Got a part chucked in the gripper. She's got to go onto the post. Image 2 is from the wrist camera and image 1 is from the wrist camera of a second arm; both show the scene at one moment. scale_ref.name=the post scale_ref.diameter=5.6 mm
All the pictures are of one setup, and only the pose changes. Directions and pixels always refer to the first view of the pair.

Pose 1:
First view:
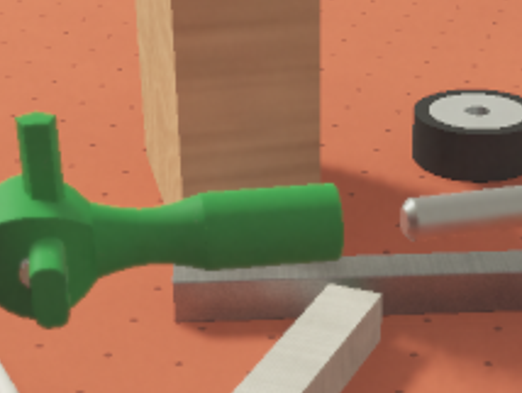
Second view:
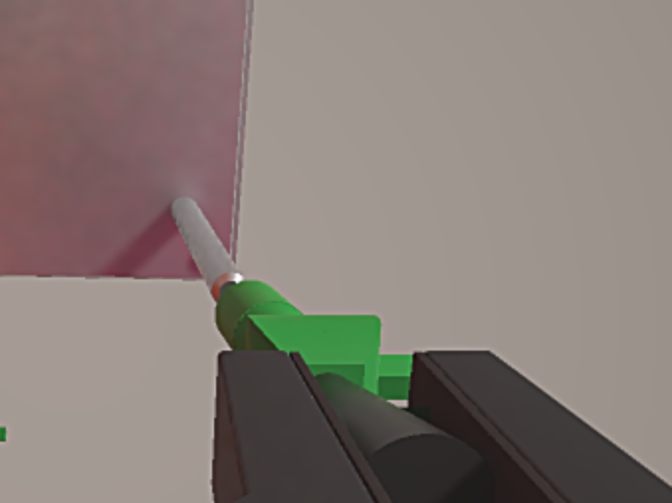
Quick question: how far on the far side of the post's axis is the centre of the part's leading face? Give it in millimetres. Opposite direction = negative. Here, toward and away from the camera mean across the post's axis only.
-1.1
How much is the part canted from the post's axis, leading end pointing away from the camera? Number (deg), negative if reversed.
-5
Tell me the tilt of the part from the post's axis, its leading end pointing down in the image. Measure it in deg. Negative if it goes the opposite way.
2
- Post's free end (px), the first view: (403, 220)
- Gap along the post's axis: 9.3 mm

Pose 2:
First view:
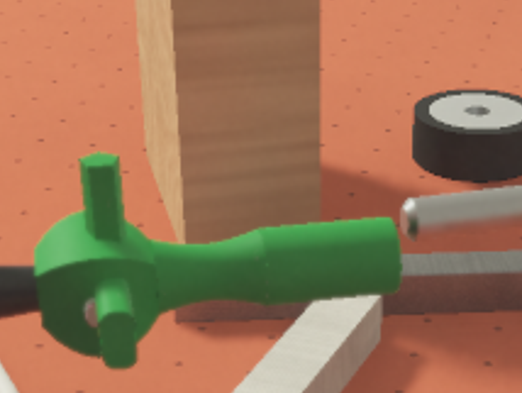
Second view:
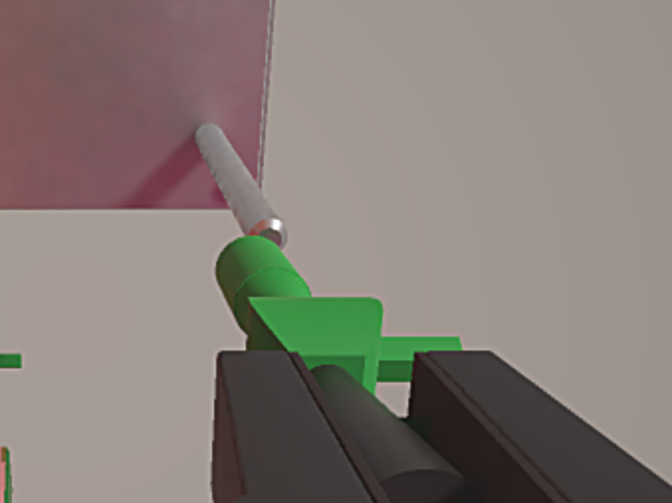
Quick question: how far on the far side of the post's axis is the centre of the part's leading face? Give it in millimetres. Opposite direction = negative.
-1.8
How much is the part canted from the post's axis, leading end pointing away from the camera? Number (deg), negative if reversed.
-4
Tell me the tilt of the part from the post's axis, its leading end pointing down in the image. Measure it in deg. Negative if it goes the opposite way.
2
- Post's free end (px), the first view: (403, 220)
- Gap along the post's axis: 2.5 mm

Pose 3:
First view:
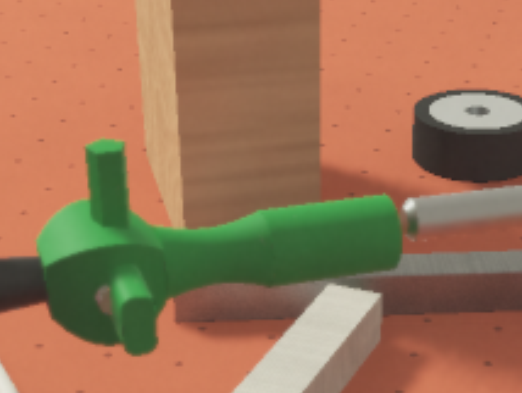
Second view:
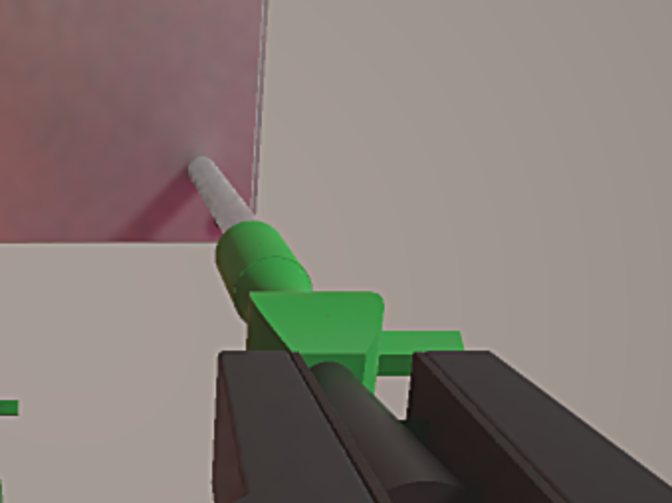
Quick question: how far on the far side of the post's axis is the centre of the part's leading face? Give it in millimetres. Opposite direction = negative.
1.0
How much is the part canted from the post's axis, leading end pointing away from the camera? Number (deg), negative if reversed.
2
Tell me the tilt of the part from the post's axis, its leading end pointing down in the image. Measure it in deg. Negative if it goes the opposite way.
-1
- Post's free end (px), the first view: (403, 220)
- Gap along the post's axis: 1.7 mm

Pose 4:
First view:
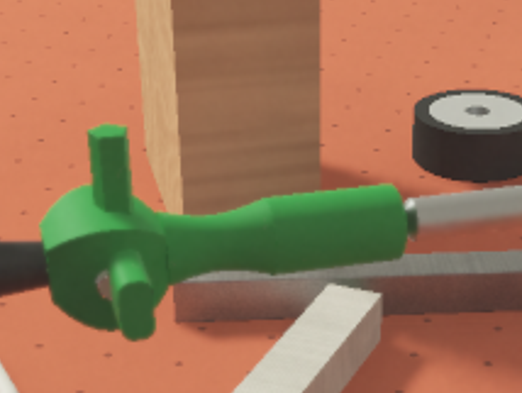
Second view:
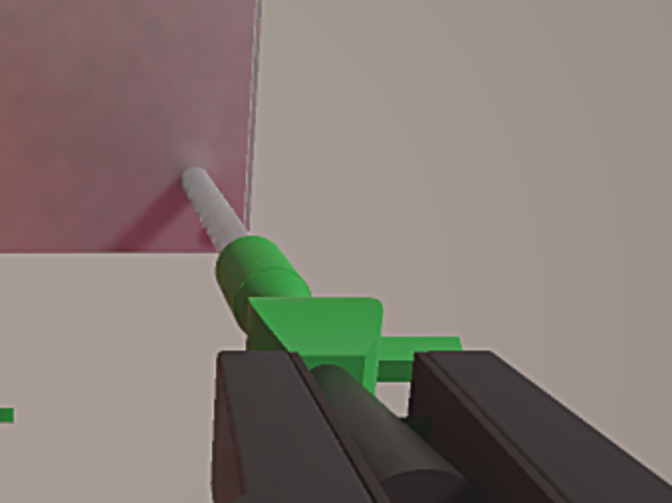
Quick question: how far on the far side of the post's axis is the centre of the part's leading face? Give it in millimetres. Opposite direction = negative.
0.0
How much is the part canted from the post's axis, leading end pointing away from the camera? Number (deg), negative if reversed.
0
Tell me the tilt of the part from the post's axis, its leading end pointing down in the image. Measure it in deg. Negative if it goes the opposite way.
0
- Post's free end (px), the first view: (403, 220)
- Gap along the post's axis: 1.1 mm

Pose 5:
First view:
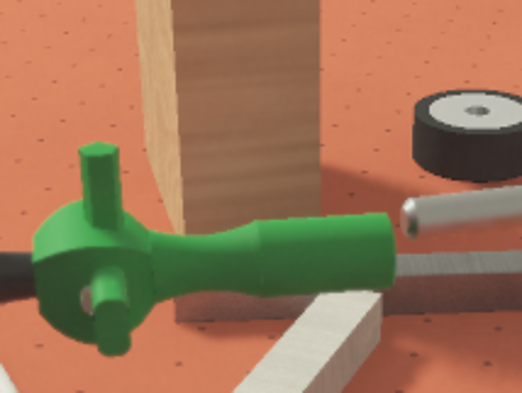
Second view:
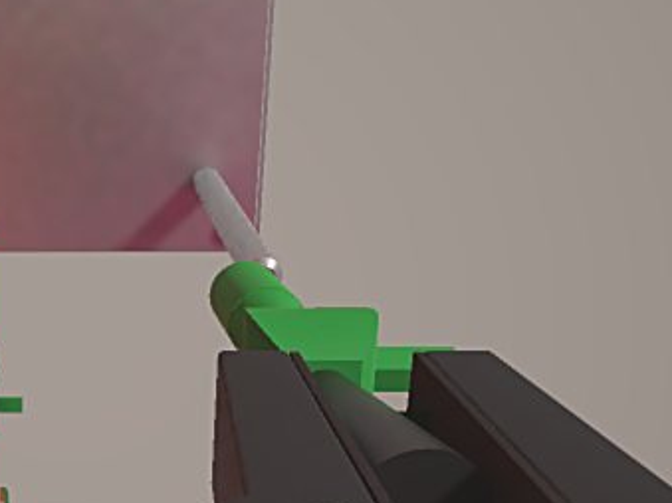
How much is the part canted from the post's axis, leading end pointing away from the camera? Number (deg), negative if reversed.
-5
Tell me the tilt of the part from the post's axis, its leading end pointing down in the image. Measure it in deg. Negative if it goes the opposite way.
3
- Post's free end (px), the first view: (403, 220)
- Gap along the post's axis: 2.6 mm

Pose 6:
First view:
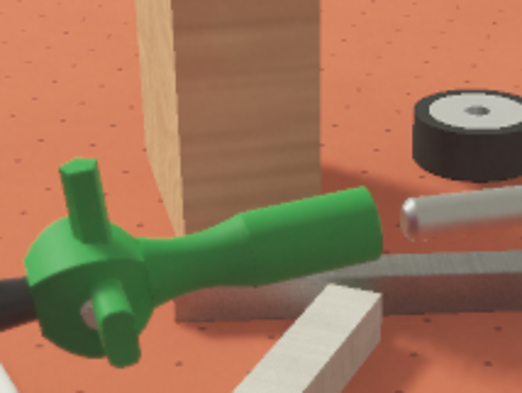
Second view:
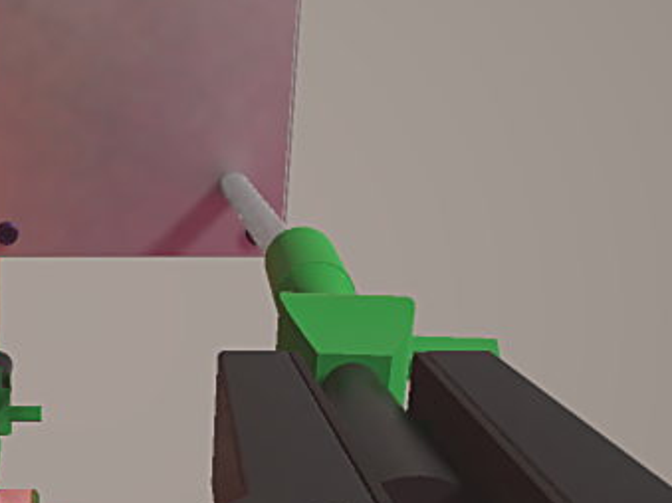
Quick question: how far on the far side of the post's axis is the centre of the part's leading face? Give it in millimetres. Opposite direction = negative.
3.7
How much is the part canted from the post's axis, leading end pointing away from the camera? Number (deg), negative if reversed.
-2
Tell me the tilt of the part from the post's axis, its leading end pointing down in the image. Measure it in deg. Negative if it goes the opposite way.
-5
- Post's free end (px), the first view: (403, 220)
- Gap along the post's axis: 3.3 mm
